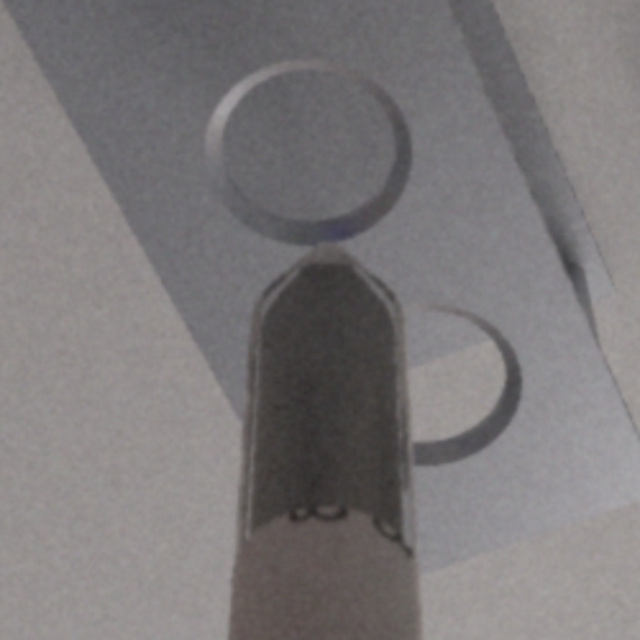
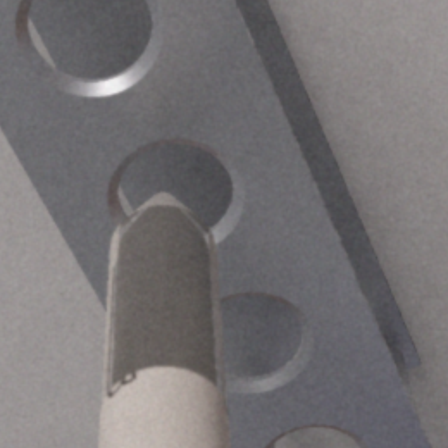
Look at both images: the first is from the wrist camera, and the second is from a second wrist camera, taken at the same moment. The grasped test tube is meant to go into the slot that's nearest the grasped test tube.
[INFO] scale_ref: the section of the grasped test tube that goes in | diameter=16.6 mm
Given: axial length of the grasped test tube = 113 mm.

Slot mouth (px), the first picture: (308, 155)
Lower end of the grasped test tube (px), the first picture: (328, 257)
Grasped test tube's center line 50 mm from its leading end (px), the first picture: (326, 538)
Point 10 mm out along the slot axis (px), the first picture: (307, 195)
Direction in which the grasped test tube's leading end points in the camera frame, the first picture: [0.00, -0.54, 0.84]
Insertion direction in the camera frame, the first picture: [0.00, -0.52, 0.85]
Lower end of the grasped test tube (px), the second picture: (162, 203)
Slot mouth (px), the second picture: (175, 198)
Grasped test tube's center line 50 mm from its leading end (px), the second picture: (164, 389)
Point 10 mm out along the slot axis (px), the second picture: (176, 229)
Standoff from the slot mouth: 12 mm
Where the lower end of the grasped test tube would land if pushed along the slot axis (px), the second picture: (162, 165)
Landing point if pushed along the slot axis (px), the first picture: (328, 206)
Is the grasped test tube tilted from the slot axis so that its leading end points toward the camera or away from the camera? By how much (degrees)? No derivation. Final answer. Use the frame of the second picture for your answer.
Away, 1.5°
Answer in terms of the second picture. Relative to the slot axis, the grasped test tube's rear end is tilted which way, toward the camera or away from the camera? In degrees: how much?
Toward, 1.5°
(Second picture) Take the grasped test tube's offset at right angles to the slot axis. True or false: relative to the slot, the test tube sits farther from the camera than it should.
False
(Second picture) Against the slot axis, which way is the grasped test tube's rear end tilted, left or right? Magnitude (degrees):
0.0°
